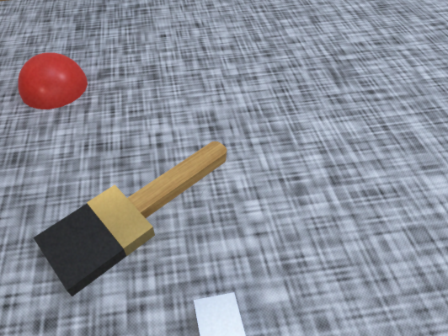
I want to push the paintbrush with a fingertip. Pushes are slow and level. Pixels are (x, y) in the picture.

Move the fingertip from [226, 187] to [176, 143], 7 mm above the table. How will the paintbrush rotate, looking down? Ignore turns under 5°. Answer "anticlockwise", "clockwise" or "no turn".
anticlockwise
